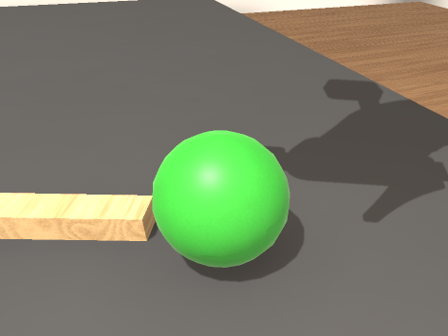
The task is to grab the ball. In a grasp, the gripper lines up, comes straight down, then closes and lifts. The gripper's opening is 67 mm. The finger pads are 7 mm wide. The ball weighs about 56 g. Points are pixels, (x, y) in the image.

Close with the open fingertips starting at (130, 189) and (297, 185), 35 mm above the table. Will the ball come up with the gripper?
Yes
